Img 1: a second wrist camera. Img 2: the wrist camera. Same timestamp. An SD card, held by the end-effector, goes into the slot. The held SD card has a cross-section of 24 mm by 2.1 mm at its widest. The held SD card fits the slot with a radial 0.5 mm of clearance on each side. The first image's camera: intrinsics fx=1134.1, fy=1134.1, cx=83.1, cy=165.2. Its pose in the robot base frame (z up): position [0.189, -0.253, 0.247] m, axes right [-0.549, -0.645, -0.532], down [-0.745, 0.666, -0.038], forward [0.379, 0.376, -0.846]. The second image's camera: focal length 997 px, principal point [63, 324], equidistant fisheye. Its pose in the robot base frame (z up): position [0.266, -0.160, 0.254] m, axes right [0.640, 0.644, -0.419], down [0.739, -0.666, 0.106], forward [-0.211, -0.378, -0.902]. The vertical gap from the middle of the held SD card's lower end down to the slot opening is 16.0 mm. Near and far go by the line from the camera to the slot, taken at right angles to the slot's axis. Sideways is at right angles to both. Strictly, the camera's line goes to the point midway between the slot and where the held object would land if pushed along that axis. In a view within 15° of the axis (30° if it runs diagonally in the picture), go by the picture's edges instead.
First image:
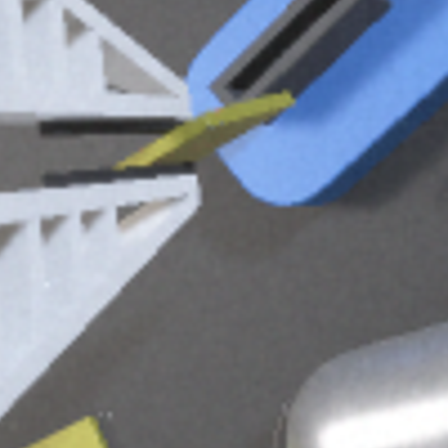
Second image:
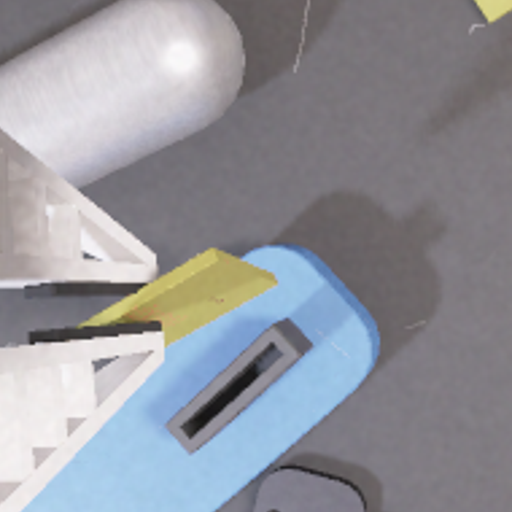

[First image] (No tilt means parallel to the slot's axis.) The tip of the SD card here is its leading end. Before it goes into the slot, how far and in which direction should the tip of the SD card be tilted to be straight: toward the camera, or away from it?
5° toward the camera
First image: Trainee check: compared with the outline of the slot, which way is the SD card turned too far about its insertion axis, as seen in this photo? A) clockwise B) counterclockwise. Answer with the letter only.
A
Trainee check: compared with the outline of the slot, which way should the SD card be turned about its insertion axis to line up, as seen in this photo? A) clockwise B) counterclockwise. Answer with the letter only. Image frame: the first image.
B
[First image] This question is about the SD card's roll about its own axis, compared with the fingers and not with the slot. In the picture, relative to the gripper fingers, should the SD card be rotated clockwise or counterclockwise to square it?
It should be rotated clockwise.
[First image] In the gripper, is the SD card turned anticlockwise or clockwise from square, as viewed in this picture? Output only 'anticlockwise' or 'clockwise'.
anticlockwise
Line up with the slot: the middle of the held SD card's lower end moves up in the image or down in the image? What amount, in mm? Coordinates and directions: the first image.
up, 17 mm
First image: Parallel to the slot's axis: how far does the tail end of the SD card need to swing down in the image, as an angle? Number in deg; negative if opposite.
-9
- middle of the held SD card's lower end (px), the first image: [226, 136]
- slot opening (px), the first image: [284, 40]
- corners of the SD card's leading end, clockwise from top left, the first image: [162, 166], [289, 91], [296, 103], [168, 178]
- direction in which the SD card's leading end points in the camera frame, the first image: [0.48, -0.14, 0.86]
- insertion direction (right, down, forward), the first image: [0.53, 0.04, 0.85]
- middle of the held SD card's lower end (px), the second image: [217, 312]
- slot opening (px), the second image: [230, 391]
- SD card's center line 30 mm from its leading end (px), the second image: [148, 296]
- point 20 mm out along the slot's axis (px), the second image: [199, 411]
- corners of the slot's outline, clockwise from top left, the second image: [179, 427], [271, 341], [283, 354], [190, 439]
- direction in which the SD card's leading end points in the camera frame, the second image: [0.47, 0.07, 0.88]
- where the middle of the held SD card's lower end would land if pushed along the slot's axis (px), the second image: [240, 304]
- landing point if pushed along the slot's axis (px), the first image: [268, 142]
